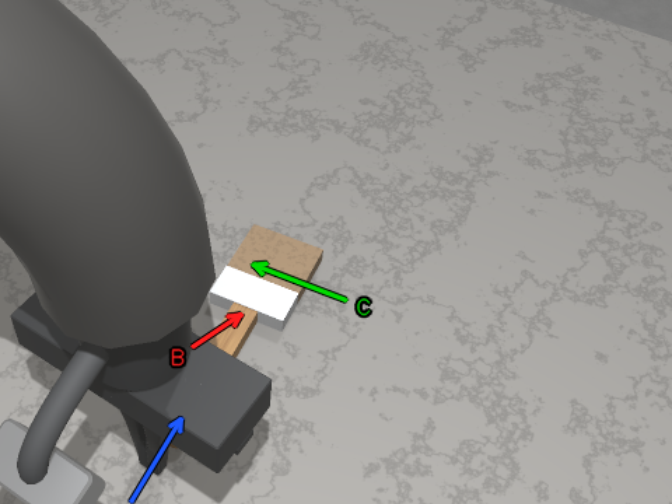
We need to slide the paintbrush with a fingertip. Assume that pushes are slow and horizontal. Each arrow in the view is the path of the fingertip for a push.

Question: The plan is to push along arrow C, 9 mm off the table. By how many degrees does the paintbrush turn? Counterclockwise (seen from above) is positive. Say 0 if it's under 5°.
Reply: 24

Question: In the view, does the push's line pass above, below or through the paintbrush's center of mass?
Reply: Above it

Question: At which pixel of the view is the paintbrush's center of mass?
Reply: [247, 309]

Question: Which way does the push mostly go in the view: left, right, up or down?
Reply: left

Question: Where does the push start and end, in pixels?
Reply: From [345, 299] to [254, 264]
